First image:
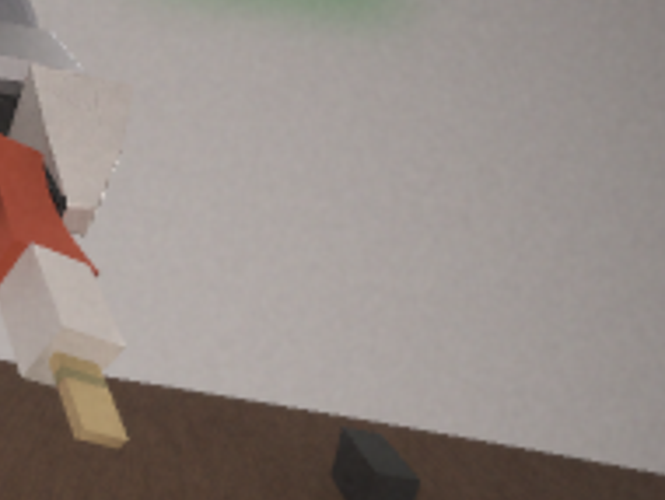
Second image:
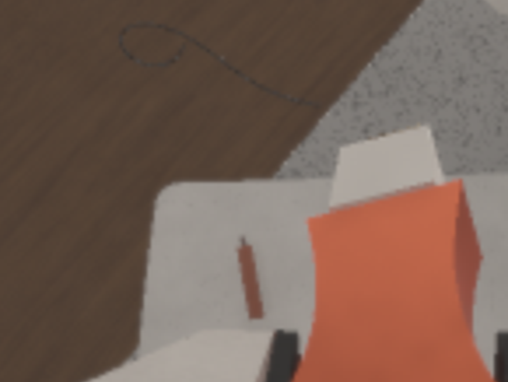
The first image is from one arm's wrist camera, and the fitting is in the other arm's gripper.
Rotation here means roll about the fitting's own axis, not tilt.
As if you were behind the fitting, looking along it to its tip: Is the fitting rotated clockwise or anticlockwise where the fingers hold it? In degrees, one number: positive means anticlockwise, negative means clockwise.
16
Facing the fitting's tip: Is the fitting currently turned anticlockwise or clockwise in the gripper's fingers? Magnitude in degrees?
Clockwise, 16°
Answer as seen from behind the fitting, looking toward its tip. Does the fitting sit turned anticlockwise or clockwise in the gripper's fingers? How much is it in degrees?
Anticlockwise, 16°
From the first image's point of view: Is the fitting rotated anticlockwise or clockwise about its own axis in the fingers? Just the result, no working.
Clockwise
